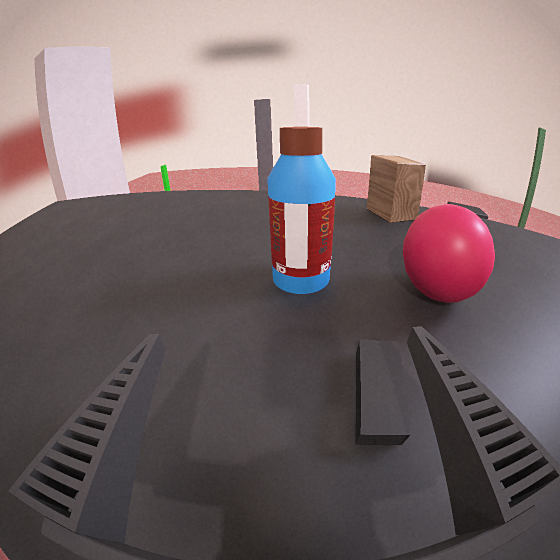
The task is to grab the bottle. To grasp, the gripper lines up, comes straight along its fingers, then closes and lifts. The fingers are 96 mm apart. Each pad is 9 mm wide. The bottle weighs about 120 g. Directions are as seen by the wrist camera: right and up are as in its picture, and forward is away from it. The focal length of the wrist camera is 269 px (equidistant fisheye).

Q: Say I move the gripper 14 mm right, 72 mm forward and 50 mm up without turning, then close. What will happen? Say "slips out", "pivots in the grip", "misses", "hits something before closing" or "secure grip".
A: misses

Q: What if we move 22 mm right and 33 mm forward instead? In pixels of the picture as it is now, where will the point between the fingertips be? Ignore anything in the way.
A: (329, 326)

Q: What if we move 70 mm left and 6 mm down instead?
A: (116, 349)

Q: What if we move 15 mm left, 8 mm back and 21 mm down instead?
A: (242, 403)
